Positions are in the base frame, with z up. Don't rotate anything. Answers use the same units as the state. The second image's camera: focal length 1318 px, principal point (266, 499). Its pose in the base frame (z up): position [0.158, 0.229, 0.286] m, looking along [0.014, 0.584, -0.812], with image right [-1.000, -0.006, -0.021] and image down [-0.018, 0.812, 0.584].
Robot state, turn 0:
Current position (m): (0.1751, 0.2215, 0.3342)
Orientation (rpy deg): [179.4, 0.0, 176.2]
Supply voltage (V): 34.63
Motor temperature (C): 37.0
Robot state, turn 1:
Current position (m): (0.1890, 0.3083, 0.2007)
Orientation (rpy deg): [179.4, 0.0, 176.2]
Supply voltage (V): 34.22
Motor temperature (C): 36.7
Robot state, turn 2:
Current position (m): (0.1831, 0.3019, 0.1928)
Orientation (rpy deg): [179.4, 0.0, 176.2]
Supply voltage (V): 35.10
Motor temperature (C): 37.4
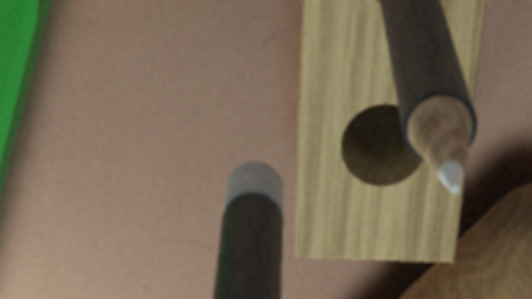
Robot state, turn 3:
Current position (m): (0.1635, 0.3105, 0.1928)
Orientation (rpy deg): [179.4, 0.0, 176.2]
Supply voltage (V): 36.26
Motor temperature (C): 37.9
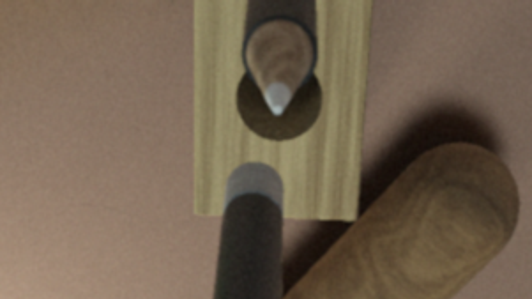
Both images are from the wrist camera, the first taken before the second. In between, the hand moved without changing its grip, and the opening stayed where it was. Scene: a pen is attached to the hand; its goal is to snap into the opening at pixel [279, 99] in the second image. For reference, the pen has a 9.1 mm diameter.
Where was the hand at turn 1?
(0.1890, 0.3083, 0.2007)
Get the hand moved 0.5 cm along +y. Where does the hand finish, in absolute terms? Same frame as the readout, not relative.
(0.1635, 0.3155, 0.1928)
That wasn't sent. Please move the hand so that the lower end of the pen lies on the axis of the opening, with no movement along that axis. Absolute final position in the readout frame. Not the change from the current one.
(0.1603, 0.3117, 0.1928)
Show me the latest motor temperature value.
37.9 C
